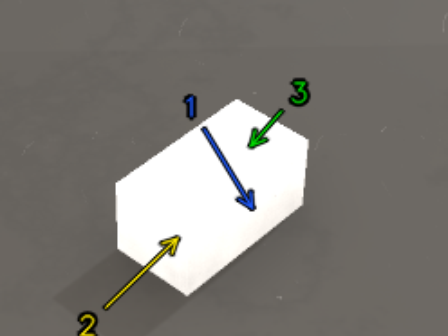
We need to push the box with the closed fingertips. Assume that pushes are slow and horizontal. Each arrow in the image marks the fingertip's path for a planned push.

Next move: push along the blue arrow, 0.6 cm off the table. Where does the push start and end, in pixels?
From [204, 128] to [252, 207]

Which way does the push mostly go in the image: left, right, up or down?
down

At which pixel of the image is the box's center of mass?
[212, 194]

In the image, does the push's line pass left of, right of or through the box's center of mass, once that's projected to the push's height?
Right of it

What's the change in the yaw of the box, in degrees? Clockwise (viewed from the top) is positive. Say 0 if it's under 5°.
40
